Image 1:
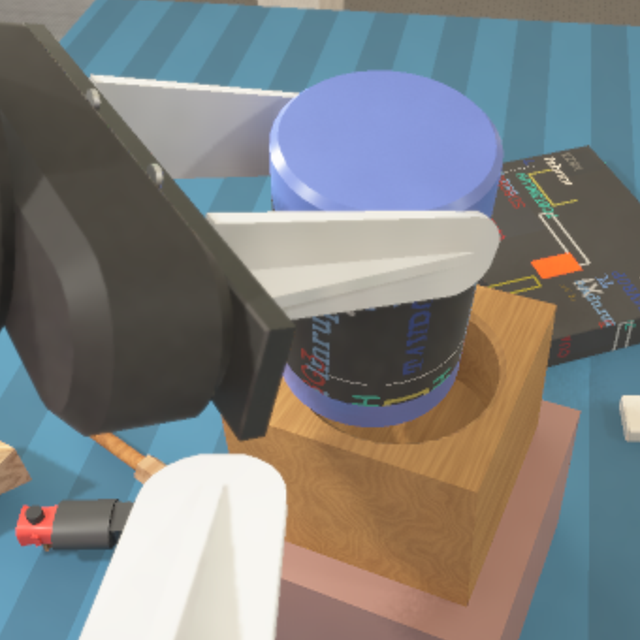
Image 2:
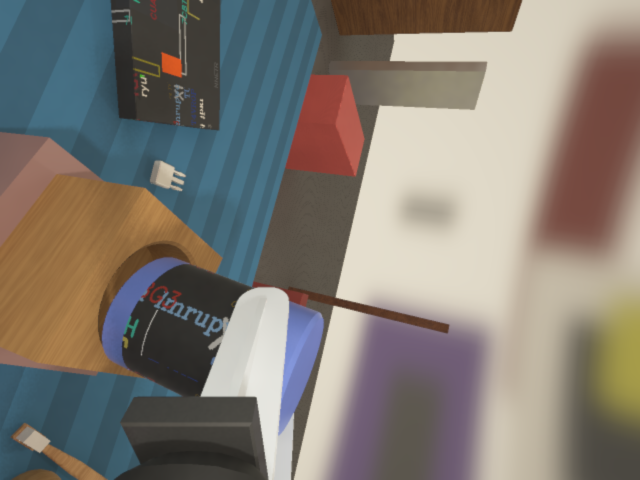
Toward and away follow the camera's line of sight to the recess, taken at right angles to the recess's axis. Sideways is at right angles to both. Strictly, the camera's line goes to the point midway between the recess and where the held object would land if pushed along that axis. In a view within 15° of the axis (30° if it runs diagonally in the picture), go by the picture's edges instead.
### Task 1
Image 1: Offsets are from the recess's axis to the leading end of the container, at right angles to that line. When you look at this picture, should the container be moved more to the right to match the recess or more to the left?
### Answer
right

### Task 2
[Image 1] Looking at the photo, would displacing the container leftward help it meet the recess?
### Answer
No

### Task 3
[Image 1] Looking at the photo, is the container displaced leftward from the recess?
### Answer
Yes

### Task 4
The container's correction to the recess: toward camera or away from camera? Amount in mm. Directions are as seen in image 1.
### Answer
Away from camera, 1.5 mm.

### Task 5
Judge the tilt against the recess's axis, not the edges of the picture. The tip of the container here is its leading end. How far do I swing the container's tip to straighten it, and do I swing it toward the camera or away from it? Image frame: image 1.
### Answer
7°, toward the camera

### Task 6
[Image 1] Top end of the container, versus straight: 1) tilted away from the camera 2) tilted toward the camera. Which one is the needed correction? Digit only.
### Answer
1

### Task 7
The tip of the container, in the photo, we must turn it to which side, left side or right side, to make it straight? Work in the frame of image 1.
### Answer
right
